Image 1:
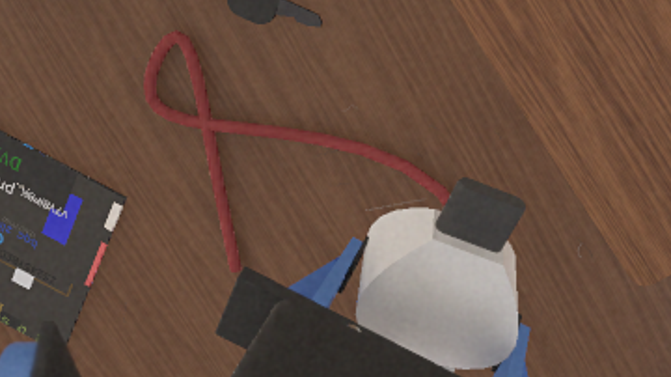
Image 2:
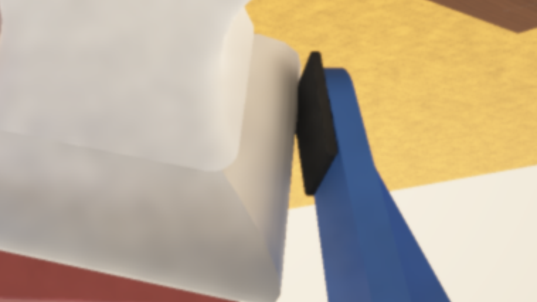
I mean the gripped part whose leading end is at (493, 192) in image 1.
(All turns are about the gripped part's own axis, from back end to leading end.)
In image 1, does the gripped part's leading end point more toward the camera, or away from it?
Toward
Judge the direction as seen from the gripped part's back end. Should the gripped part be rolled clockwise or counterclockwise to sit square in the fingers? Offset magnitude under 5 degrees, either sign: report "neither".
Counterclockwise
